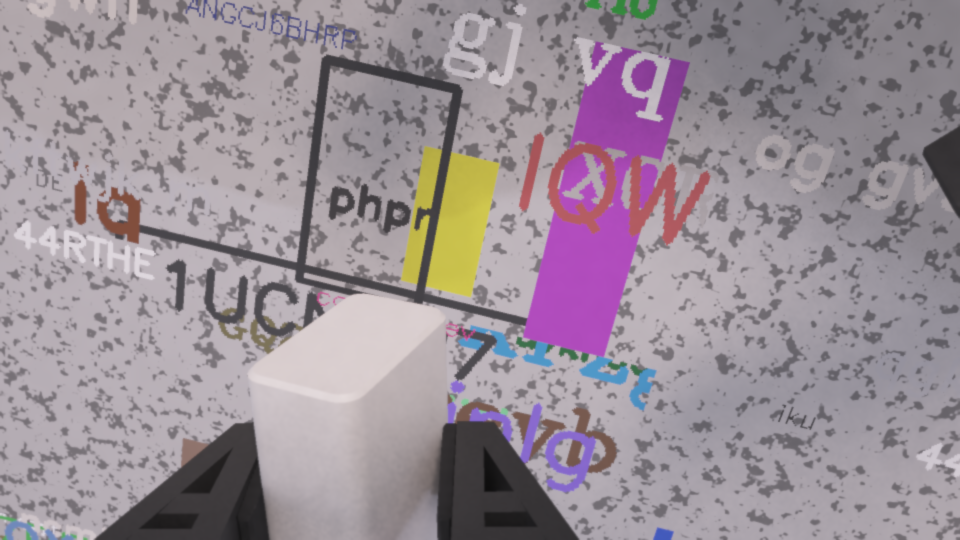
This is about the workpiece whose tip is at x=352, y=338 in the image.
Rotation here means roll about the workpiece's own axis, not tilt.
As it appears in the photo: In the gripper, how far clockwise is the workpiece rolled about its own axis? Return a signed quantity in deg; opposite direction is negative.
24
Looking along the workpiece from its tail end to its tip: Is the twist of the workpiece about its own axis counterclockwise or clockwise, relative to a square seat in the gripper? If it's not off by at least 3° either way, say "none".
counterclockwise
